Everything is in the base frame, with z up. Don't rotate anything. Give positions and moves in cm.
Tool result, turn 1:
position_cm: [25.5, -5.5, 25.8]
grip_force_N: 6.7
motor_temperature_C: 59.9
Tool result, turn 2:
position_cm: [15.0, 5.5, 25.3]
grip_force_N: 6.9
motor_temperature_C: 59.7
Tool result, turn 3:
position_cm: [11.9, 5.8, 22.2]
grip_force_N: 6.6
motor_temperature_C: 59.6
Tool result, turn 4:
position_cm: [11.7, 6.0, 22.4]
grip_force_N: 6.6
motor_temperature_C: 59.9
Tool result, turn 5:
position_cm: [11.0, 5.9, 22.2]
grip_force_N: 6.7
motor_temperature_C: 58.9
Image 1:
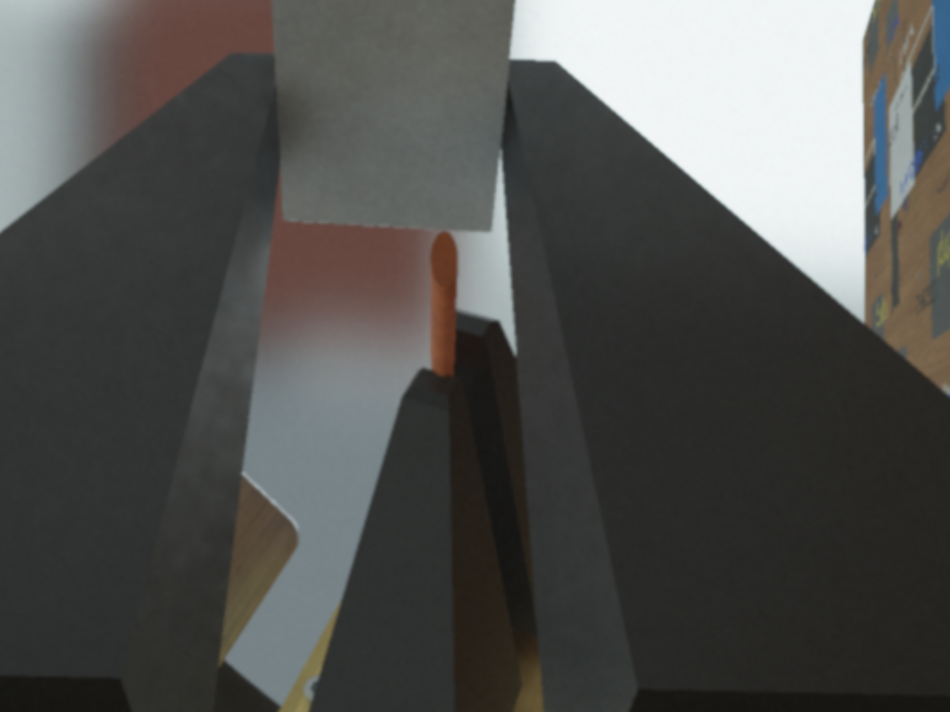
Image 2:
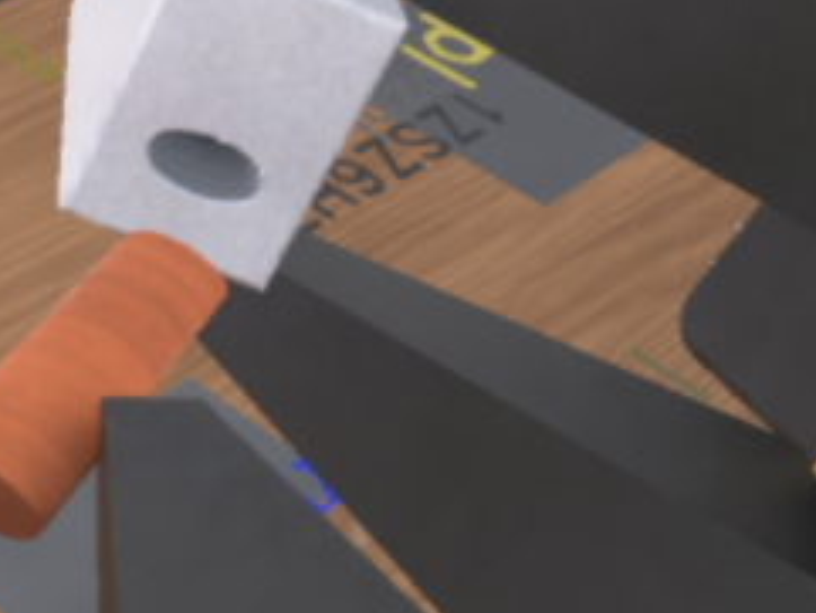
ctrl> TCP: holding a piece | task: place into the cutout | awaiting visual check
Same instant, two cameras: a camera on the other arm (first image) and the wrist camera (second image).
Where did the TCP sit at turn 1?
[25.5, -5.5, 25.8]
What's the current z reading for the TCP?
22.2
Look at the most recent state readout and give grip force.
6.7 N
